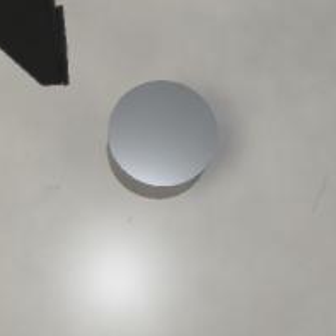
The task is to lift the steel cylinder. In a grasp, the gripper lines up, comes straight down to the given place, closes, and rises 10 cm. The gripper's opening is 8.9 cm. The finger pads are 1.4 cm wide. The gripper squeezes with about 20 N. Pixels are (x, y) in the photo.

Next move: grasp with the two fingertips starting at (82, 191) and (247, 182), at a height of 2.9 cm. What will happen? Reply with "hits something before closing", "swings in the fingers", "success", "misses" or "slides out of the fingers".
slides out of the fingers
